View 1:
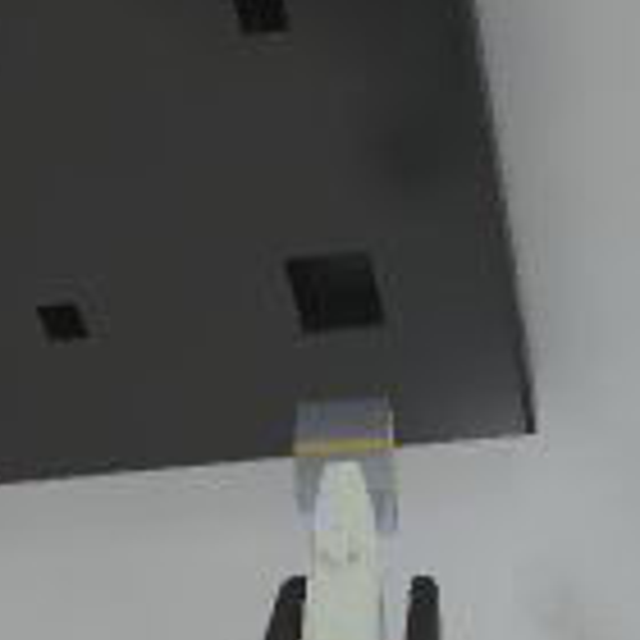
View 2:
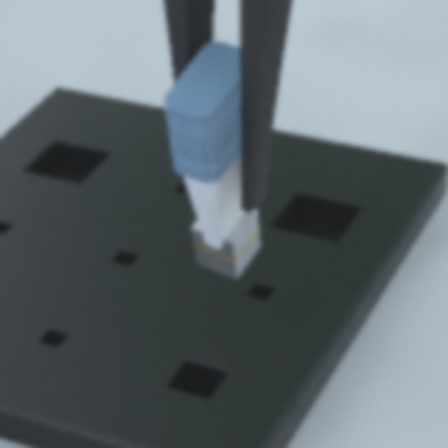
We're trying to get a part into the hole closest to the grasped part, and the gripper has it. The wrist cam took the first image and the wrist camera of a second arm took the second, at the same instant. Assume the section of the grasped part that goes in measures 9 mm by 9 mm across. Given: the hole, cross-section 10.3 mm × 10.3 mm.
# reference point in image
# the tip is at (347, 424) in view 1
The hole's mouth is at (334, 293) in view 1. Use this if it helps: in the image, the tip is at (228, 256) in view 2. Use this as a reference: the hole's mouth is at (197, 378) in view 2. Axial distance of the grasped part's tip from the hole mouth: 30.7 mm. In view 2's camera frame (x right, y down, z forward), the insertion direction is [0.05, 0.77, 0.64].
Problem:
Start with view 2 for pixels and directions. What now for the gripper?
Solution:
Tilt the part's back end 5° to the right and 17° away from the viewer, pivoting on its tip. Twist it 7° anticlockwise, as seen from its back end. Move the part 6.3 mm to the left. Then guide it straight in.
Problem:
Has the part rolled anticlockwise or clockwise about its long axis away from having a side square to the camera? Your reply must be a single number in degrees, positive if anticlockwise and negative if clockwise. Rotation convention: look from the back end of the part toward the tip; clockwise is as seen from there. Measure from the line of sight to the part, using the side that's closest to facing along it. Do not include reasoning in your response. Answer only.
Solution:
-35
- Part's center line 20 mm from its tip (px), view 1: (347, 596)
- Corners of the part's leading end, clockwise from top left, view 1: (299, 401), (385, 396), (392, 445), (311, 450)
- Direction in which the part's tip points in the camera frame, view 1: [-0.08, -0.85, 0.53]
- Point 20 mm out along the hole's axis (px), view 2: (196, 300)
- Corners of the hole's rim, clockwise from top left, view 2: (185, 358), (229, 370), (209, 398), (164, 386)
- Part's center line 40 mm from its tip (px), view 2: (212, 108)
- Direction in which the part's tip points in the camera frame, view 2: [0.15, 0.54, 0.83]
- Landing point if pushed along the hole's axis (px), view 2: (227, 378)
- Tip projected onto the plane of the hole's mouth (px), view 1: (377, 271)
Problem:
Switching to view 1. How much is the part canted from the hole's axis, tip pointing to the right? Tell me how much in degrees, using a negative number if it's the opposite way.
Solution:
-9
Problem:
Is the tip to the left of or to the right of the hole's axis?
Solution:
Right
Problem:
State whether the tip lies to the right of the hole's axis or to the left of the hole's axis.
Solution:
Right
